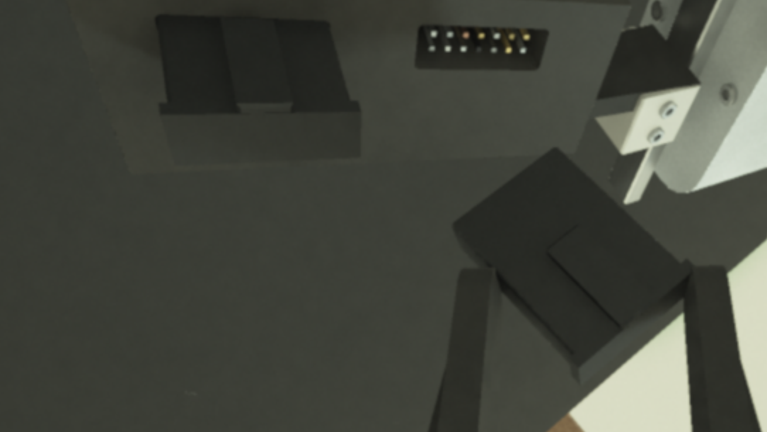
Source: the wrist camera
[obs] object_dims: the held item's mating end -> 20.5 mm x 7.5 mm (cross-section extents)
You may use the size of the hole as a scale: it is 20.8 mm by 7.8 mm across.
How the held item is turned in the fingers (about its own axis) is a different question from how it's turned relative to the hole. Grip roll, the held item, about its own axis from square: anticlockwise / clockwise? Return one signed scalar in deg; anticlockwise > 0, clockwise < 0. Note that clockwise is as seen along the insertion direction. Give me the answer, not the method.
1
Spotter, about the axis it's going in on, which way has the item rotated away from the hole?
Counterclockwise
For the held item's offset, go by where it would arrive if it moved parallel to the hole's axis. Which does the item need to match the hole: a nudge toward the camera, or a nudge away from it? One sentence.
It needs a nudge toward the camera.
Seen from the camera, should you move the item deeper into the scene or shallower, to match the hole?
Shallower
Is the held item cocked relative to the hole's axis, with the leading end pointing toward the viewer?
Yes
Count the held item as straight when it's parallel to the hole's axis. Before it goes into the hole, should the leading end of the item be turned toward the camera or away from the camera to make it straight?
away
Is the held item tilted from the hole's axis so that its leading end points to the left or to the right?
Left
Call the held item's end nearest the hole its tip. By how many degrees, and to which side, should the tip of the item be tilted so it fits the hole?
21° to the right
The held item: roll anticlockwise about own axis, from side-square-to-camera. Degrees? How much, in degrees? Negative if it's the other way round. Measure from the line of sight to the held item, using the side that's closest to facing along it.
-17
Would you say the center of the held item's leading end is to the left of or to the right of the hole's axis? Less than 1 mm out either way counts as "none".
Left
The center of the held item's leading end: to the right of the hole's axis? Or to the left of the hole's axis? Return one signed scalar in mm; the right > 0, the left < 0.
-4.9
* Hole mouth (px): (482,49)
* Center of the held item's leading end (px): (507,197)
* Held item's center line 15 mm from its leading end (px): (571,261)
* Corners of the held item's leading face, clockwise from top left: (449,224), (556,144), (559,173), (460,249)
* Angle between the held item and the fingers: 42 deg
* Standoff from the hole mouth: 21.7 mm
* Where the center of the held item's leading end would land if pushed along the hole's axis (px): (469,97)
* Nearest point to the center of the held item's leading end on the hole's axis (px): (525,152)
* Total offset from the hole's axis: 9.5 mm
